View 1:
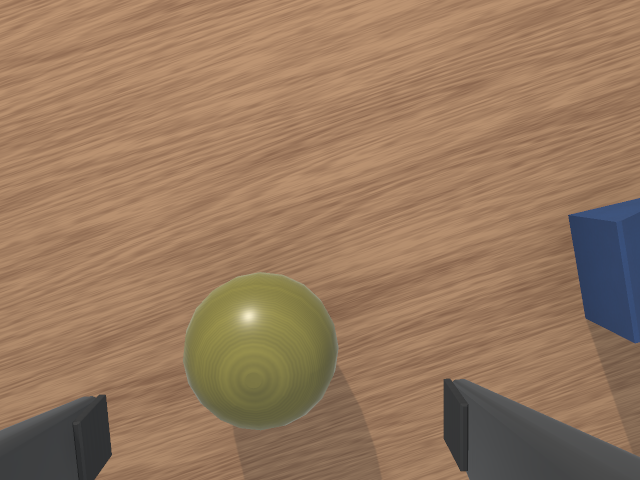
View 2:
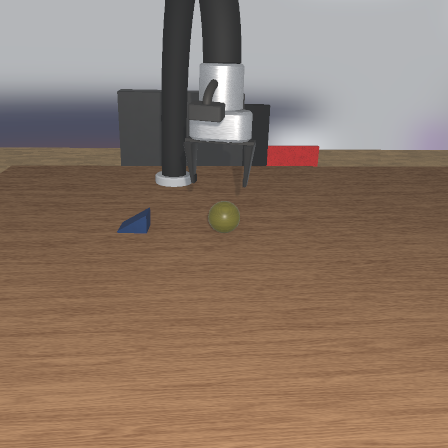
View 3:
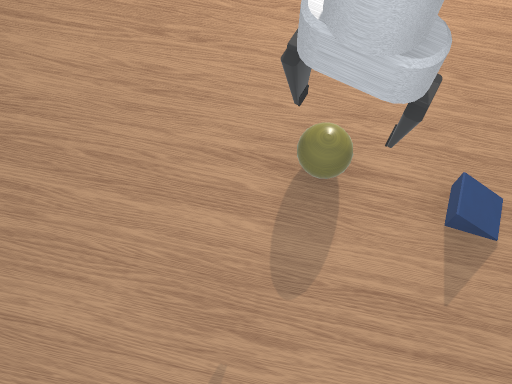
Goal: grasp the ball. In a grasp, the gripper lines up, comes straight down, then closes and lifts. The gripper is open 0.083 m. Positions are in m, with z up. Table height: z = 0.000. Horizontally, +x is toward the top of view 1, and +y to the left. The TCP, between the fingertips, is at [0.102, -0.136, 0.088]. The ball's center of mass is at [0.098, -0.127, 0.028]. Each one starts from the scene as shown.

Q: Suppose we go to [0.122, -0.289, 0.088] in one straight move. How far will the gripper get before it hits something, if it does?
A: All the way

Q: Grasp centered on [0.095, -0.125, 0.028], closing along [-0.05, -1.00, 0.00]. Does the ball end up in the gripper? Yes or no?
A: Yes

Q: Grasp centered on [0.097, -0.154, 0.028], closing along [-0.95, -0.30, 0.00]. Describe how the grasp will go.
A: A finger catches its edge, and pushes it aside.

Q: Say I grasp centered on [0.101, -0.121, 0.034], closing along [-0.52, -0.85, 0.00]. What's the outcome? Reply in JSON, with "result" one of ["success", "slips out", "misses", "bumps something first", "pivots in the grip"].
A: {"result": "success"}

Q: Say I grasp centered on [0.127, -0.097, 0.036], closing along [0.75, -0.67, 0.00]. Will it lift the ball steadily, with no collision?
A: No

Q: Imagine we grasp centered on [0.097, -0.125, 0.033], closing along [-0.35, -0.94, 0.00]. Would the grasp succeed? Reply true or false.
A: true
